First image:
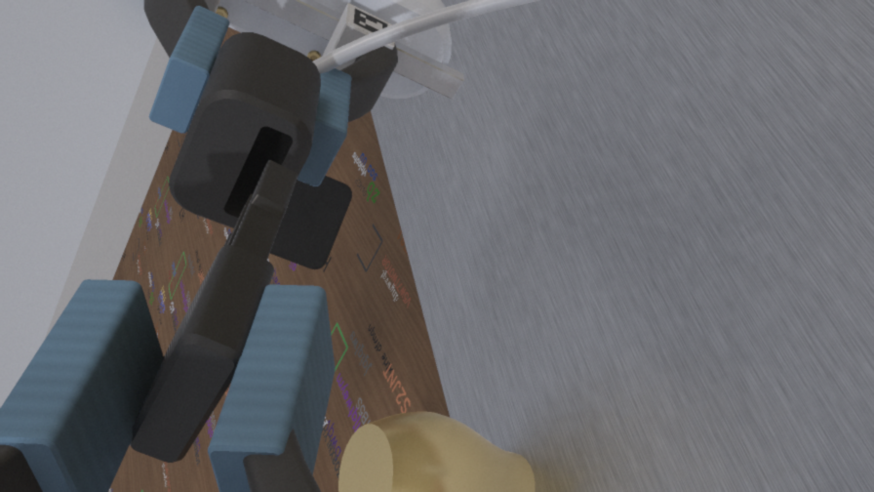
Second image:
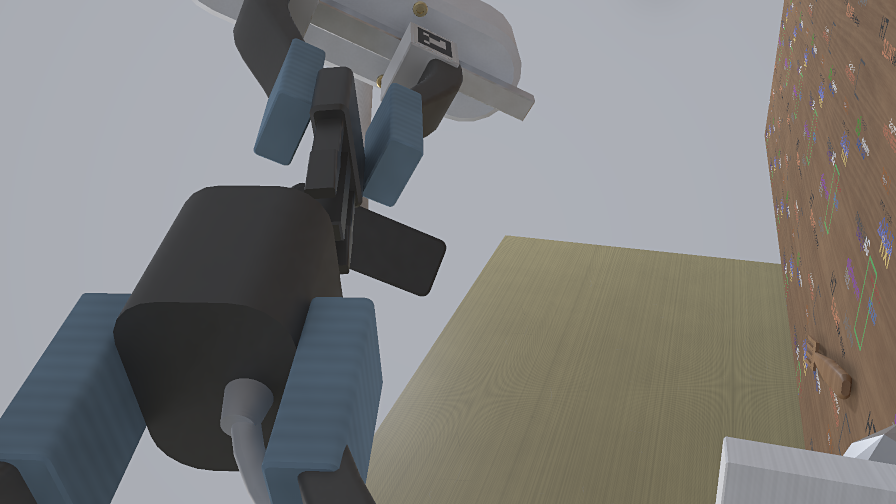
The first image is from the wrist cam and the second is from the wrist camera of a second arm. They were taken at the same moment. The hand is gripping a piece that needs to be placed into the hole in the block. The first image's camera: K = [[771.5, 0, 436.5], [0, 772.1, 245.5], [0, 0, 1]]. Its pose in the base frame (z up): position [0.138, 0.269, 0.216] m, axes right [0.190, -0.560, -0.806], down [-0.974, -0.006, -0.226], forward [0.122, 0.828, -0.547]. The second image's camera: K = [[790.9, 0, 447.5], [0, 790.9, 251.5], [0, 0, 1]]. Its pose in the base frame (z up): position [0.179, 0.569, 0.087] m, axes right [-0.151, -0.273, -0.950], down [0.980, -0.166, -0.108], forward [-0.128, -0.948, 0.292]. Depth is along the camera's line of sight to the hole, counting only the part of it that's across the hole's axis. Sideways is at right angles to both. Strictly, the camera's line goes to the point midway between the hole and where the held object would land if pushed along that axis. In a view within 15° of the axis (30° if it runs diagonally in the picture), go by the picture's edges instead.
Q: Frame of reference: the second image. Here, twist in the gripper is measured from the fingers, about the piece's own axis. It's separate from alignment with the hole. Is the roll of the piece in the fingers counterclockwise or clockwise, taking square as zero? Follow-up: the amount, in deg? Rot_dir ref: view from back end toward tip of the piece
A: clockwise, 30.8°
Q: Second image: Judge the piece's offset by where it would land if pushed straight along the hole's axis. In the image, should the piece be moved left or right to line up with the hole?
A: Left
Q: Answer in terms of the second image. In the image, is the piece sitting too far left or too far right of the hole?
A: Right
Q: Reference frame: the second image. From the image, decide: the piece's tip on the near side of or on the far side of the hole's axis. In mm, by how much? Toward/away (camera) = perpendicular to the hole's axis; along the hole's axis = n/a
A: far side, 9.4 mm
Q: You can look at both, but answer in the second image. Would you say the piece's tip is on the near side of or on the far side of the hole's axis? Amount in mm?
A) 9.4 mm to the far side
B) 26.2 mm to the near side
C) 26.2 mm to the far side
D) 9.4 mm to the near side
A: A
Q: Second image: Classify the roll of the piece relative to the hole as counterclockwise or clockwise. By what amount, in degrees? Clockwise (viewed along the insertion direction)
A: clockwise, 1.7°
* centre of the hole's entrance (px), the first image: (257,176)
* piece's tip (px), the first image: (261,208)
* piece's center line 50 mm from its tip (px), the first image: (183,399)
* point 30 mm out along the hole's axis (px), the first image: (237,259)
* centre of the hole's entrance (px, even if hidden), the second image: (293,267)
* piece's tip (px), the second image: (327,233)
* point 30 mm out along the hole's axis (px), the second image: (324,179)
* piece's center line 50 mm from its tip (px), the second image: (342,120)
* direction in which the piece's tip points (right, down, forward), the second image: [0.04, 0.61, -0.79]
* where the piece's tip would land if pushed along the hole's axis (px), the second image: (303,310)
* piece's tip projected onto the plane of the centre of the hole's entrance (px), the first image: (275,142)
